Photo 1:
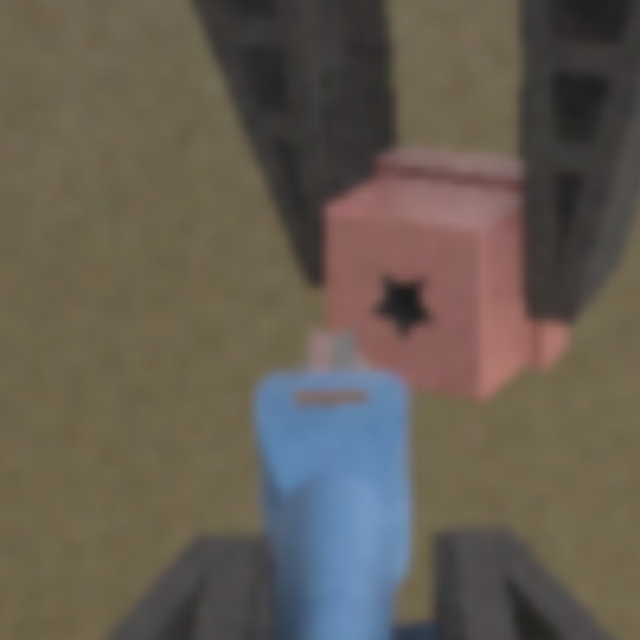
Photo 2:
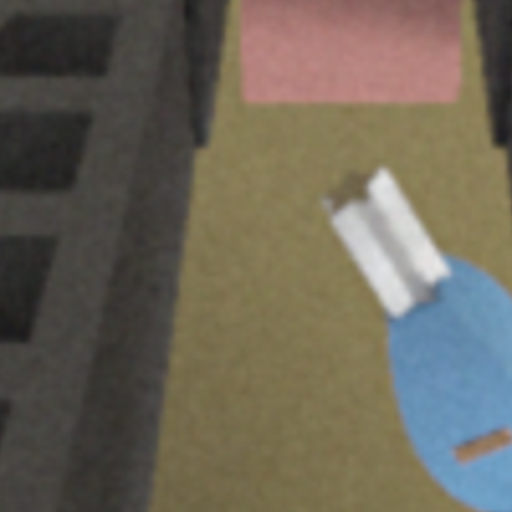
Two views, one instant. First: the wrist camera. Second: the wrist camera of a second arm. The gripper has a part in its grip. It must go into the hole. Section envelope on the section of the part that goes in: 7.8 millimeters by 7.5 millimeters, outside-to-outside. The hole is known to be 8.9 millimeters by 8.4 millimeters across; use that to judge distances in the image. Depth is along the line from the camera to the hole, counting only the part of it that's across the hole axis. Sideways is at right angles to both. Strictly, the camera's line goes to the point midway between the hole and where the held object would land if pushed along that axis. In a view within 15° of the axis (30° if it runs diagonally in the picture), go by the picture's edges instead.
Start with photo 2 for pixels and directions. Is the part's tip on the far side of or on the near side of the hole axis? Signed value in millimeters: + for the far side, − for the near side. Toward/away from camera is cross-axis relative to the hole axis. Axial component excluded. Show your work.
Photo 2: tip at (351, 190), hole at (351, 47)
Photo 1: tip at (333, 355), hole at (402, 305)
Let g be the gap along the axis, d the offset away from photo 2's camera, and s the offset to the right in photo 2
s ≈ 0.0 mm
In photo 2 it looks 14.9 mm out along the axis: 0.86 g - 0.5 d = 14.9
In photo 1 it looks 9.1 mm out along the axis: 0.53 g + 0.54 d - 0.65 s = 9.1
Solving: g = 17.3 mm, d = -0.1 mm
So: -0.1
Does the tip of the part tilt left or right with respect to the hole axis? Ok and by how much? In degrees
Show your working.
Tip at (351, 190)
30 mm back along its center line: (476, 386)
If it were straight, that would be at (351, 413)
The difference has a component of 124.3 px right
At about 8.85 px/mm, that's 124.3 / 8.85 = 14.0 mm
Its back end leans asin(14.0 / 30) = 28° that way, so its tip points left
So: 28° left
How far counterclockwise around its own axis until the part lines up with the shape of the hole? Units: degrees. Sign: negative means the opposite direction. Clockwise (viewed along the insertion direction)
0
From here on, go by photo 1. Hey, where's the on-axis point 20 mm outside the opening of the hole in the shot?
(321, 363)
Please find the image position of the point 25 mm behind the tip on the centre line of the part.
(333, 453)
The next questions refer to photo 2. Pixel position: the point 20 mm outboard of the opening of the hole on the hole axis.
(351, 212)
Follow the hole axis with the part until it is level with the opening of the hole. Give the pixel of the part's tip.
(351, 47)
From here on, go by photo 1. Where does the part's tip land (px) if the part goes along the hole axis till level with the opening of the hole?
(402, 305)
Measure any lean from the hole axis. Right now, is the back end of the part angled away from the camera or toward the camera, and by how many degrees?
Toward the camera, 22 degrees
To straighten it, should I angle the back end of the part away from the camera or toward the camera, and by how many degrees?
Away from the camera, 22 degrees
